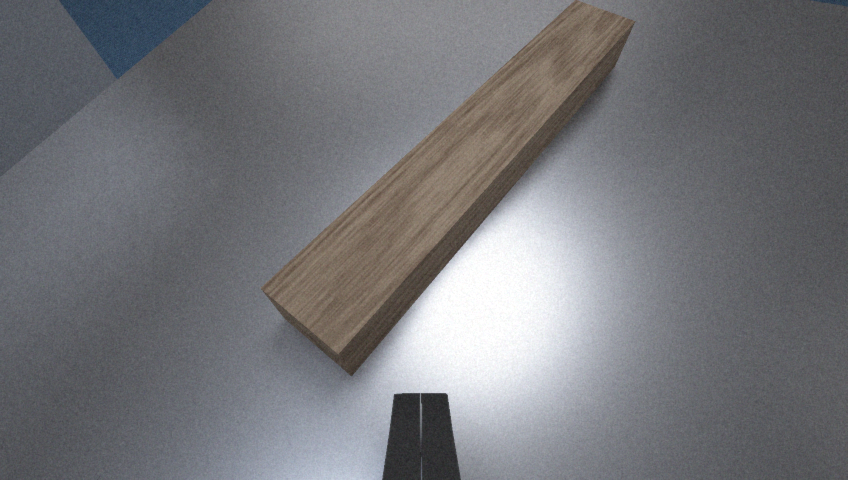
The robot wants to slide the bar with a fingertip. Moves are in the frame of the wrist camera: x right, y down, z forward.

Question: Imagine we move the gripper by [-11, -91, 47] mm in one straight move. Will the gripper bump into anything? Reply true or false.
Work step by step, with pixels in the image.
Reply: Path of the gripper's tip: [420, 403] to [391, 92]
Height above the table: 14 mm to 22 mm
After 22 mm, a finger hits the bar at [388, 302].
Answer: true
